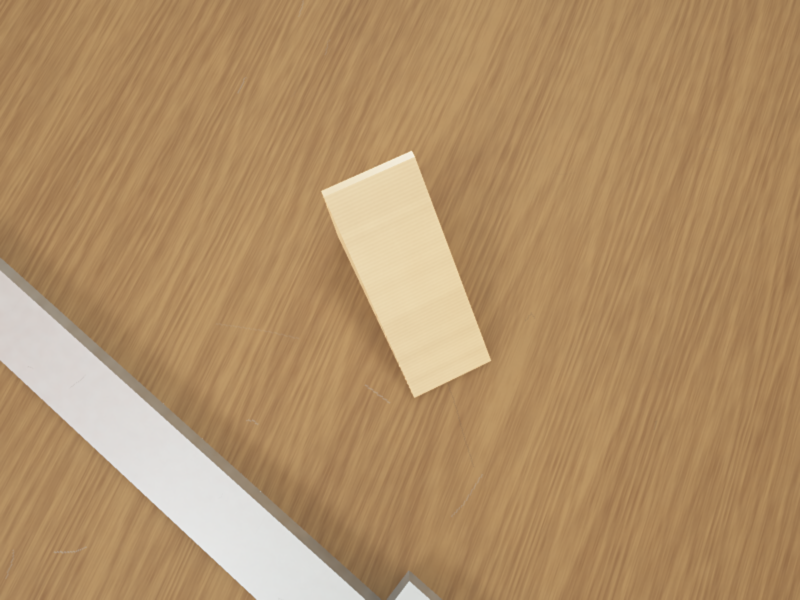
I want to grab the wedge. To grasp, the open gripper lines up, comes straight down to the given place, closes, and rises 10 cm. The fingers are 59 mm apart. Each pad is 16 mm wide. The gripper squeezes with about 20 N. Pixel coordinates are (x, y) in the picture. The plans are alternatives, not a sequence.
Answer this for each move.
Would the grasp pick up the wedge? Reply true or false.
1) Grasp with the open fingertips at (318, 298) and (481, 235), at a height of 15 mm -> true
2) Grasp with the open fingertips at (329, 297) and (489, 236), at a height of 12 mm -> true
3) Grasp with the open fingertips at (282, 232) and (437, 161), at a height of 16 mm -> true
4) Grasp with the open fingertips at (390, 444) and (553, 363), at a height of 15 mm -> false
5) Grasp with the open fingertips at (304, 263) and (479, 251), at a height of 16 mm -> true
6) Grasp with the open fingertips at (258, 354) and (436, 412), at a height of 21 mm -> false
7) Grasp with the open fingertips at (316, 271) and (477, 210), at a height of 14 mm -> true
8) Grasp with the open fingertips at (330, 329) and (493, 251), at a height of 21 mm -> true
